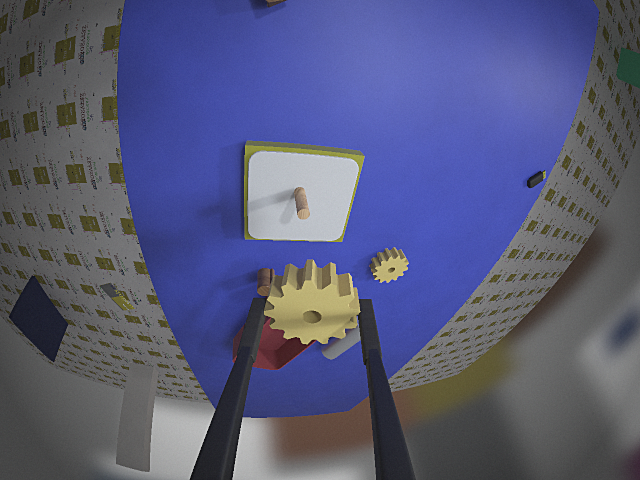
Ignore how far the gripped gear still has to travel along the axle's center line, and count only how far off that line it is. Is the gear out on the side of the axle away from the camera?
Yes
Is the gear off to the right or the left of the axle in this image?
The left
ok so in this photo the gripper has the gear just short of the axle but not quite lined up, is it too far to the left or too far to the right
too far to the left
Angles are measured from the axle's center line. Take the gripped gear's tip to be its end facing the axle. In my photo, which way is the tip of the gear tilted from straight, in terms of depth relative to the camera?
Away from the camera
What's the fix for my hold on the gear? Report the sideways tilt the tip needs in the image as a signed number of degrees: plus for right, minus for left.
-9°
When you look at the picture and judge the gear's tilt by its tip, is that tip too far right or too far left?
The tip is too far right.
